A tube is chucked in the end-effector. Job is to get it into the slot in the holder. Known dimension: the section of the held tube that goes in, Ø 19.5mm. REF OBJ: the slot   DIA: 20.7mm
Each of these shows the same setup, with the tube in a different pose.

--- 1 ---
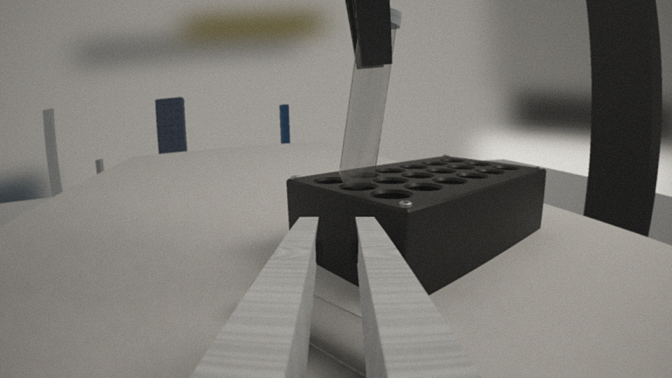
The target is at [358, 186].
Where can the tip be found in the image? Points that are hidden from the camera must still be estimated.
[354, 188]
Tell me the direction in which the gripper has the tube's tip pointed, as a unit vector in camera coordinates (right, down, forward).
[-0.13, 0.95, 0.27]

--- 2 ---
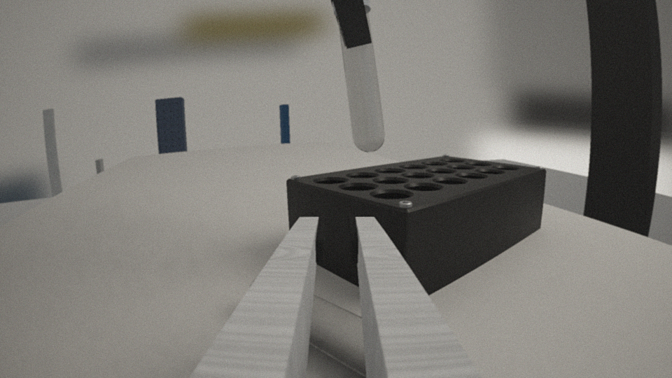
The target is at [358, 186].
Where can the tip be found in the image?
[370, 151]
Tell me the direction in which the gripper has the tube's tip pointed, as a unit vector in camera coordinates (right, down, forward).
[0.12, 0.99, 0.10]

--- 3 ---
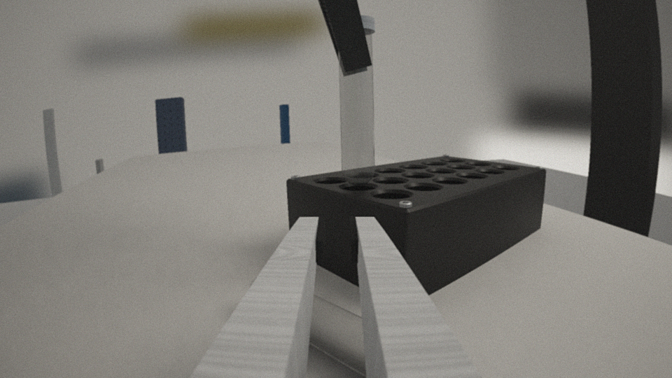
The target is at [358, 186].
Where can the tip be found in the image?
[358, 185]
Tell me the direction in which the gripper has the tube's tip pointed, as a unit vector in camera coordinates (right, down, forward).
[0.03, 0.97, 0.22]

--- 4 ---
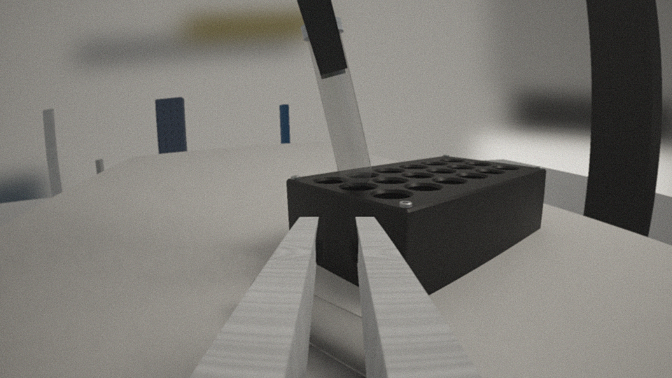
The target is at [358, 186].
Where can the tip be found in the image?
[358, 186]
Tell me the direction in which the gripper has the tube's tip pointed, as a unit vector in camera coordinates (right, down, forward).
[0.22, 0.95, 0.22]

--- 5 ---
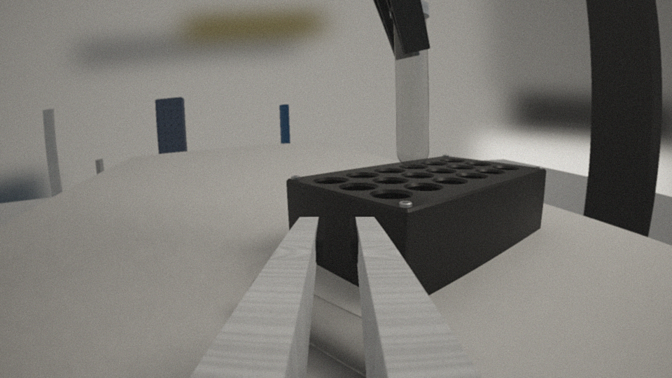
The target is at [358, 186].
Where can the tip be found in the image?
[412, 167]
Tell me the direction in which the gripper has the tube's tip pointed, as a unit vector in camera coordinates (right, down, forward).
[0.03, 0.97, 0.22]

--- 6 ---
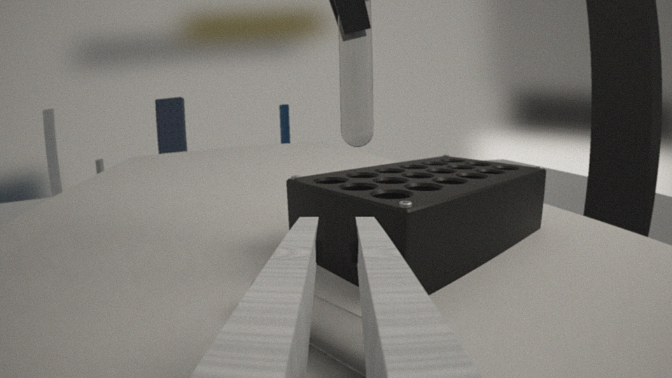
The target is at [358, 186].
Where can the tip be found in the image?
[357, 146]
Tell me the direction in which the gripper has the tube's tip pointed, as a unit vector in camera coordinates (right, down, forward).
[0.02, 0.97, 0.25]

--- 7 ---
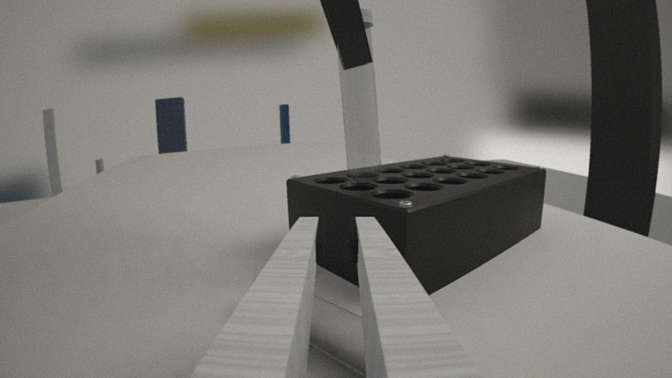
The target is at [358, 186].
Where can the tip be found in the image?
[365, 182]
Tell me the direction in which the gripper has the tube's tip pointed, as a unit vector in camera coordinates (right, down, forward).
[0.08, 0.97, 0.23]

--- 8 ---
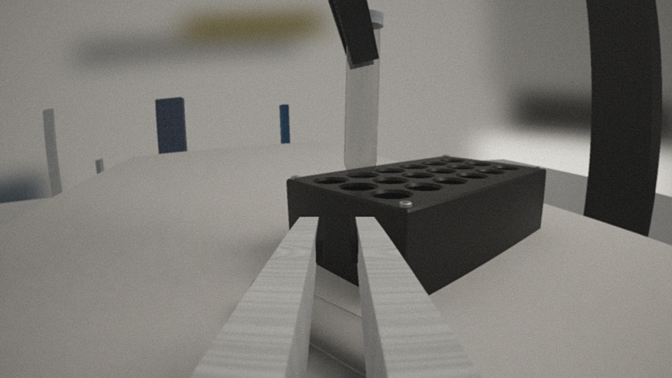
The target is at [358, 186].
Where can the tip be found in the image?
[359, 176]
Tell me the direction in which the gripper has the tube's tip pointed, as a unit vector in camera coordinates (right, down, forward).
[-0.02, 0.97, 0.24]
